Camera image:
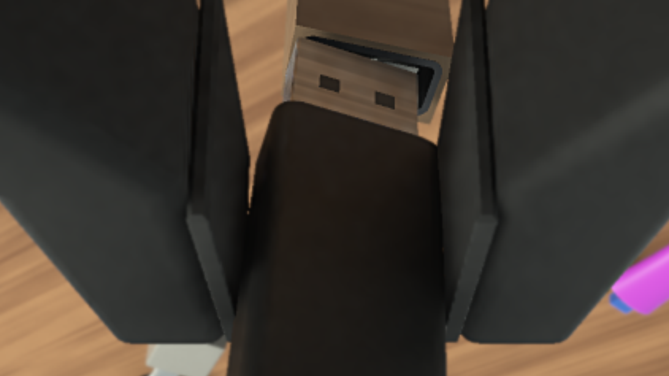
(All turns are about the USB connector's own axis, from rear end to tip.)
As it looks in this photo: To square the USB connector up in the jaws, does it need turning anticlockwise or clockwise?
anticlockwise

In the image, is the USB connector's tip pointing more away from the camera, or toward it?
away
